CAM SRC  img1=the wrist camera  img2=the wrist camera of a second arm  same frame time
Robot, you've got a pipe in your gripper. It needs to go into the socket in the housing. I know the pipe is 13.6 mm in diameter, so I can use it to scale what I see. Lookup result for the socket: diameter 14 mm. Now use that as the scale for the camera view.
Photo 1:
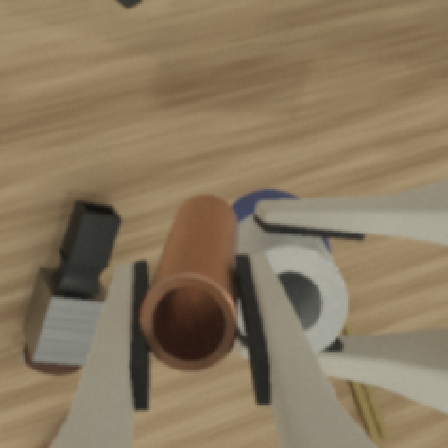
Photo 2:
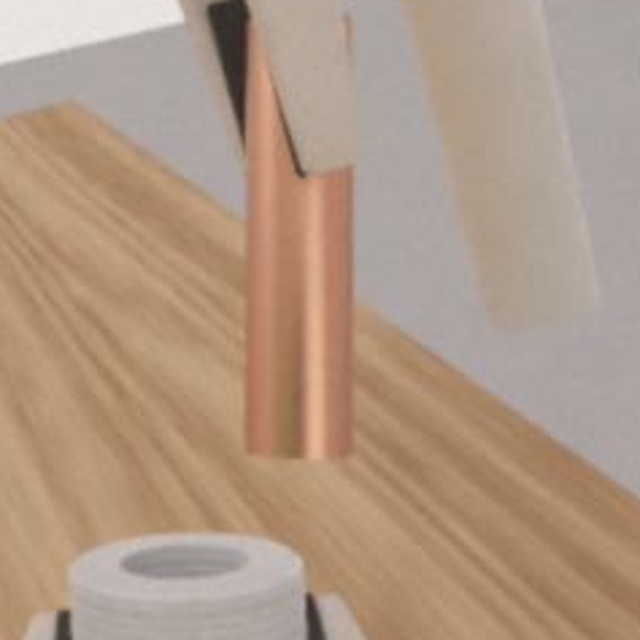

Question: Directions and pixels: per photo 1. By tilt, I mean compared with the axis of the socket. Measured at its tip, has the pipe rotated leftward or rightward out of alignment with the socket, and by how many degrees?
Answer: Rightward, 3.0°
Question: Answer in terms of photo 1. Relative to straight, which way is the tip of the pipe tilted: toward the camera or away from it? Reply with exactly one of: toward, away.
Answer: away
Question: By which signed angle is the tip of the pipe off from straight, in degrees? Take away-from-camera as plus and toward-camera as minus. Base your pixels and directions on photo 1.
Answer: +5.3°
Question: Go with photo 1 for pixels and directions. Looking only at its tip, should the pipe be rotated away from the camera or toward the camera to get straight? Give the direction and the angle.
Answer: Toward the camera, 5.3°
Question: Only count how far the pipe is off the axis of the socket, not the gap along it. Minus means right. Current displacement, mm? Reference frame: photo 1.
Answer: 14 mm
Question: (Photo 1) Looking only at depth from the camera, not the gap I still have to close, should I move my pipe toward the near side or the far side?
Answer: Toward the far side.
